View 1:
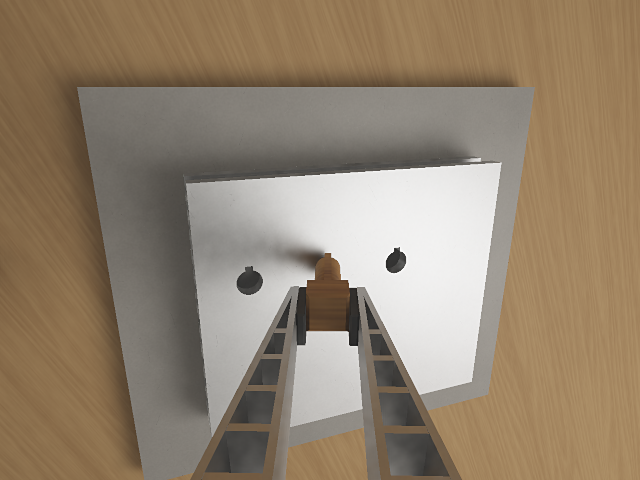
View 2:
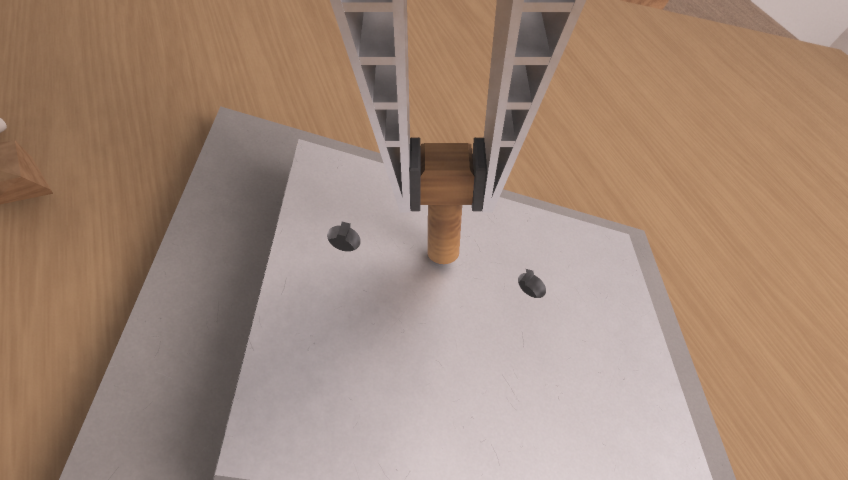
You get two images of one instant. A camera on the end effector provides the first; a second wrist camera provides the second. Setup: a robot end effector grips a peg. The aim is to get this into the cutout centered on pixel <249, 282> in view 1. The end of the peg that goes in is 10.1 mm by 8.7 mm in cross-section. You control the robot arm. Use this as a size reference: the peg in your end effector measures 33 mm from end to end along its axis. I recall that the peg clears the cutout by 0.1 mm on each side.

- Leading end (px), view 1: x=327, y=267
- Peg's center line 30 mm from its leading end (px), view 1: x=327, y=308
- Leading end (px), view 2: x=443, y=253
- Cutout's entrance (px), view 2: x=344, y=238
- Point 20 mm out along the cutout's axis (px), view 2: x=365, y=183
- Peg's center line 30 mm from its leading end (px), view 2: x=446, y=167
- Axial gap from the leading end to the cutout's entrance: 2 mm
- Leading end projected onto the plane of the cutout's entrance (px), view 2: x=441, y=256
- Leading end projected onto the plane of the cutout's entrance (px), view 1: x=326, y=266
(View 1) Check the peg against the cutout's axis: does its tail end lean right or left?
Left
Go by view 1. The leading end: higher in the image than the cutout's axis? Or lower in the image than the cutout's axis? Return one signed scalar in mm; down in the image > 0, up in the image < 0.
-2
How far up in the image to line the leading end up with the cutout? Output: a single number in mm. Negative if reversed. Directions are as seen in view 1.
-2
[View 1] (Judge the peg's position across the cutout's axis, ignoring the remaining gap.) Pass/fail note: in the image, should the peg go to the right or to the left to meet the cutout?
To the left
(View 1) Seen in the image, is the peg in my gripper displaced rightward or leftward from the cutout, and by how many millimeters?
Rightward, 27 mm
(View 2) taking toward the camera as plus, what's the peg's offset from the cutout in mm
-10 mm
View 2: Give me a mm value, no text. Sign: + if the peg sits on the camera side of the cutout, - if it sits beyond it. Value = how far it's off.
-10
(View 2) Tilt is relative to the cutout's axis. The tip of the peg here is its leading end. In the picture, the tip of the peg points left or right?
right
